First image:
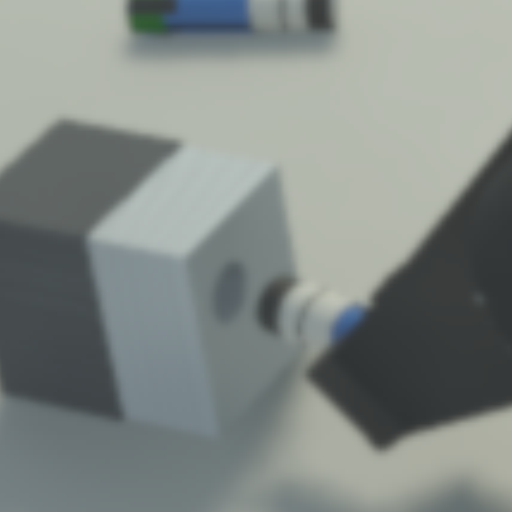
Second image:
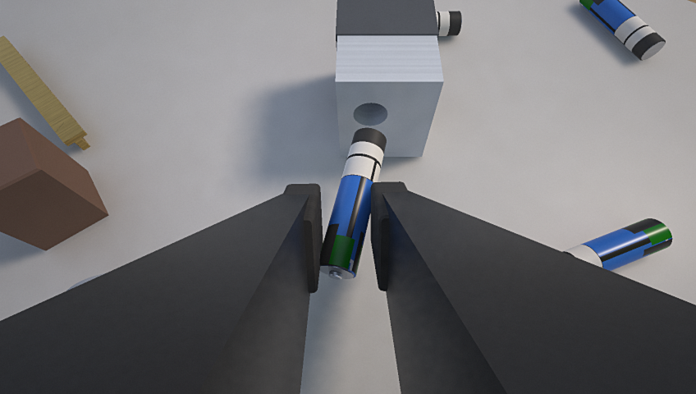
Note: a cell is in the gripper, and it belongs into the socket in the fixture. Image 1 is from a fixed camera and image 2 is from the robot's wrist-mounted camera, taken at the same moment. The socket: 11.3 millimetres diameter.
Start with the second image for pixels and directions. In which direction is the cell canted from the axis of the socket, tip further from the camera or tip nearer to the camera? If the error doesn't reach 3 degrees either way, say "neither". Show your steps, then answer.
If it were straight, the cell would be seen about 53° from end-on
It's seen about 53° from end-on
Its back end leans 53 - 53 = 0°
Final answer: neither

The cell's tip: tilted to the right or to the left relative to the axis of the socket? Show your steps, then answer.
Tip at (370, 137)
30 mm back along its center line: (348, 223)
If it were straight, that would be at (371, 226)
The difference has a component of 23.3 px to the left
At about 3.65 px/mm, that's 23.3 / 3.65 = 6.4 mm
Its back end leans asin(6.4 / 30) = 12° that way, so its tip points to the right
Final answer: right
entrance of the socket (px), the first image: (230, 293)
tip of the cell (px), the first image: (275, 302)
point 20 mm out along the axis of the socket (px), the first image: (329, 313)
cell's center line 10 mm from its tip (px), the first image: (318, 319)
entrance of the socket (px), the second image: (370, 114)
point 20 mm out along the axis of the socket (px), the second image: (371, 166)
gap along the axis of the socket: 9.3 mm
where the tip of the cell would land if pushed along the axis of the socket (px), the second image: (370, 114)
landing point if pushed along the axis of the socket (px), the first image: (229, 293)
